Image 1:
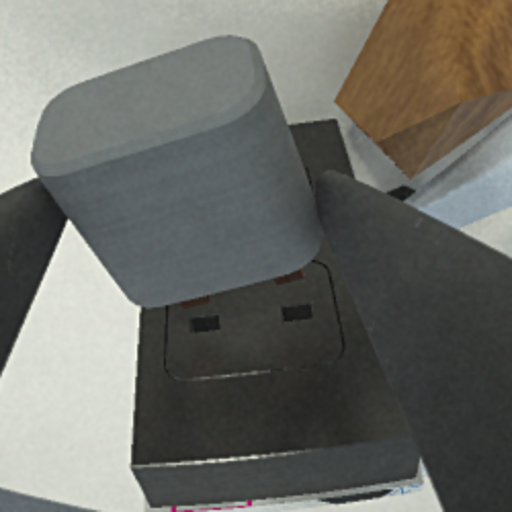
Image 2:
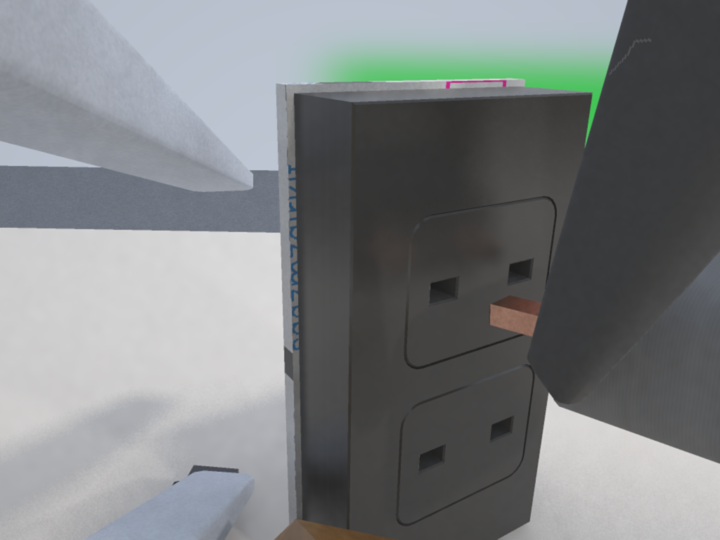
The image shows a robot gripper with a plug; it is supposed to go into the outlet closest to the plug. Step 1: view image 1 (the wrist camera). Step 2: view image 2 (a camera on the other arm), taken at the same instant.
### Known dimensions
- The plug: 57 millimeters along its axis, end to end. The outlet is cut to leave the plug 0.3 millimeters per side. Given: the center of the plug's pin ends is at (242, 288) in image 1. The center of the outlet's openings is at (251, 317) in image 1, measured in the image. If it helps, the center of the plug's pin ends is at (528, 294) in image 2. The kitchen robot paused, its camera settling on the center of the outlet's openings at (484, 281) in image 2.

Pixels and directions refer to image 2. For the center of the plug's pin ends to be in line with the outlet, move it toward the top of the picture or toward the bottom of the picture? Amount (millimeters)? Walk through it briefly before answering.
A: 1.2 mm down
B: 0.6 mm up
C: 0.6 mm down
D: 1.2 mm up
Tip at (528, 294), outlet at (484, 281)
Gap along the axis ≈ 11.6 mm
Pushed straight in, it lands at (487, 276)
Its miss has a component of 5.6 px toward the top of the picture
Scale that way ≈ 4.73 px/mm
Offset = 5.6 / 4.73 = 1.2 mm
Answer: A
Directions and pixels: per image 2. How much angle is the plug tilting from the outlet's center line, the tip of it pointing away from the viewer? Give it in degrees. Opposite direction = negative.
-8
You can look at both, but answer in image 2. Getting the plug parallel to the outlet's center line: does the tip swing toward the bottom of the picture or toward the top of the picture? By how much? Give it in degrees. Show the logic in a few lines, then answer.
Tip at (528, 294)
30 mm back along its center line: (694, 331)
If it were straight, that would be at (673, 357)
The difference has a component of 32.2 px toward the top of the picture
At about 6.28 px/mm, that's 32.2 / 6.28 = 5.1 mm
Its tail end leans asin(5.1 / 30) = 10° that way, so its tip points toward the bottom of the picture
Answer: Up, 10°
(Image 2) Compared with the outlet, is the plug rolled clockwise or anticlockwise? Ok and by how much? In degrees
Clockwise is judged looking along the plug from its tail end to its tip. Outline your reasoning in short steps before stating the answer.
Across its tip, its midline runs from (528, 303) to (529, 284)
Matched to the outlet, that would run from (528, 303) to (529, 284)
So it's rolled about 0°
Answer: 0°
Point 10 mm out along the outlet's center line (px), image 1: (246, 290)
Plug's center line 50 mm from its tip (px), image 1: (155, 127)
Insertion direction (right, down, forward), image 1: [0.16, 0.81, 0.56]
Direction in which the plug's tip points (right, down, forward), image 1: [0.35, 0.71, 0.60]
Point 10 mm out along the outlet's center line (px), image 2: (519, 296)
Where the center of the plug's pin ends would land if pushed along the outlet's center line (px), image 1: (248, 321)
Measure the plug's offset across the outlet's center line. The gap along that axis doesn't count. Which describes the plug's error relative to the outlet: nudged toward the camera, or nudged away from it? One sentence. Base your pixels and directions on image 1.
It's nudged toward the camera.
